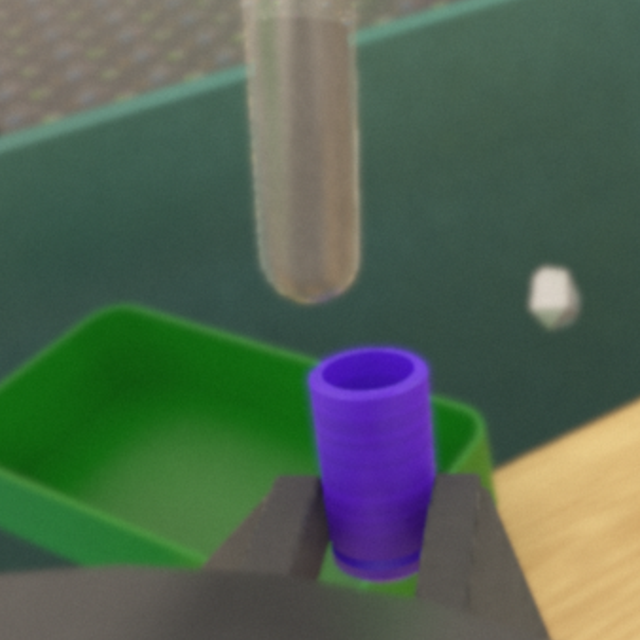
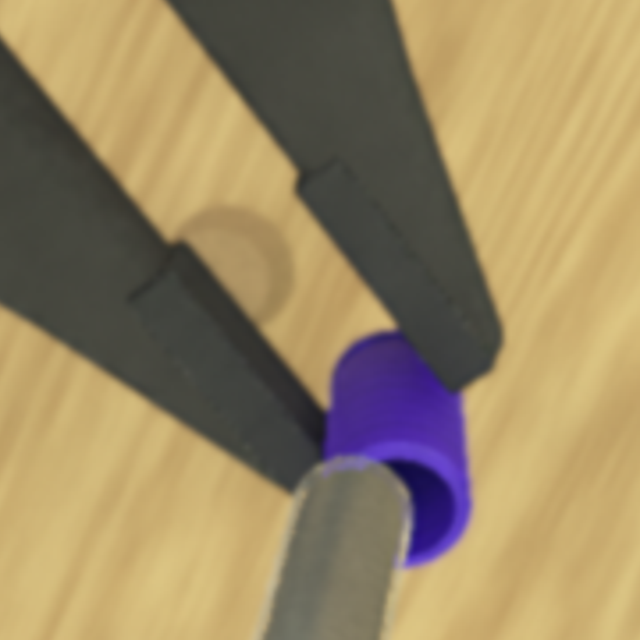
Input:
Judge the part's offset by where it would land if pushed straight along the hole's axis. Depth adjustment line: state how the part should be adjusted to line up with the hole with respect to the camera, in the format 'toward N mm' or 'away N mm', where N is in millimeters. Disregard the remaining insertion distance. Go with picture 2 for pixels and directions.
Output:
away 8.8 mm
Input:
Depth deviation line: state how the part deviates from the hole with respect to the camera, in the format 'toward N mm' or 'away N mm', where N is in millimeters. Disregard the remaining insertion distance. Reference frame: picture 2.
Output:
toward 8.8 mm
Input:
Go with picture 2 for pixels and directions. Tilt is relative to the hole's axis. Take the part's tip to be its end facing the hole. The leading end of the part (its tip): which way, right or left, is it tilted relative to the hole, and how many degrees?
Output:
Right, 6°
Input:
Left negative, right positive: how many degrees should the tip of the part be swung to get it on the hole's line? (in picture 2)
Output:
-6°
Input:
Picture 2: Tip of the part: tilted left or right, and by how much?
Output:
Right by 6°
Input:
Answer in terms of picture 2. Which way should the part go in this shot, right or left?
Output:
It should go right.
